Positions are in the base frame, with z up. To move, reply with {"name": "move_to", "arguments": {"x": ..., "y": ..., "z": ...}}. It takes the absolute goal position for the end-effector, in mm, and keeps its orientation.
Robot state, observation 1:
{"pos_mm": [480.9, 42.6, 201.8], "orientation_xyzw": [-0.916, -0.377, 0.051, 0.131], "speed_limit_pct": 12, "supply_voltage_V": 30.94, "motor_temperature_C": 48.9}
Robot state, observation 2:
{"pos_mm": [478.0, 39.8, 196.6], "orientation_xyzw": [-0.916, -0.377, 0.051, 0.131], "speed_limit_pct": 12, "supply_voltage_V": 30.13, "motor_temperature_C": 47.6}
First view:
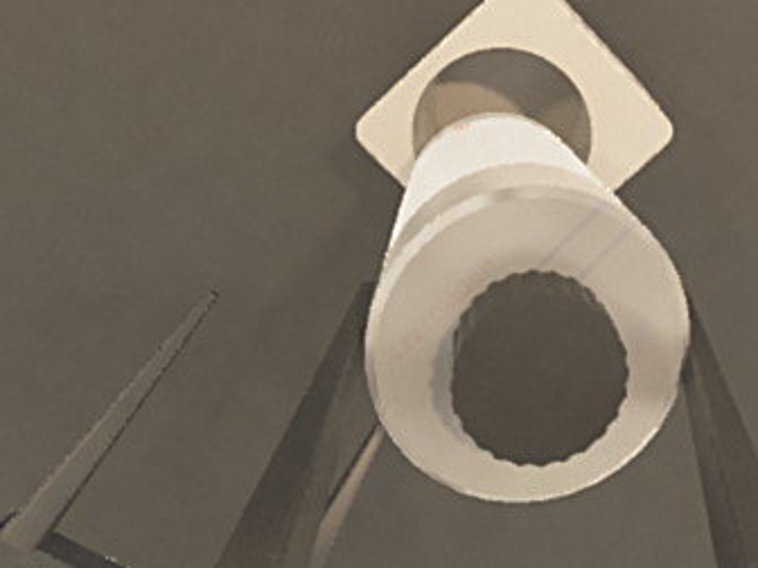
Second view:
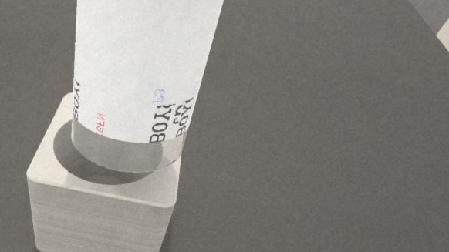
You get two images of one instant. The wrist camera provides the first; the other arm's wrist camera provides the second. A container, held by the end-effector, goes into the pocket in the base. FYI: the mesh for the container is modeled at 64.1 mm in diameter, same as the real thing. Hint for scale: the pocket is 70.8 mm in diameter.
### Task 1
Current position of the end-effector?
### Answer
[478.0, 39.8, 196.6]
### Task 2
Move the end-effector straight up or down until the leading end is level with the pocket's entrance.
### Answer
{"name": "move_to", "arguments": {"x": 478.0, "y": 39.8, "z": 179.9}}
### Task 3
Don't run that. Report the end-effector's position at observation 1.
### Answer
[480.9, 42.6, 201.8]
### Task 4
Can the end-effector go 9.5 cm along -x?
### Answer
{"name": "move_to", "arguments": {"x": 383.0, "y": 39.8, "z": 196.6}}
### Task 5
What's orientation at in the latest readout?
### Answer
[-0.916, -0.377, 0.051, 0.131]
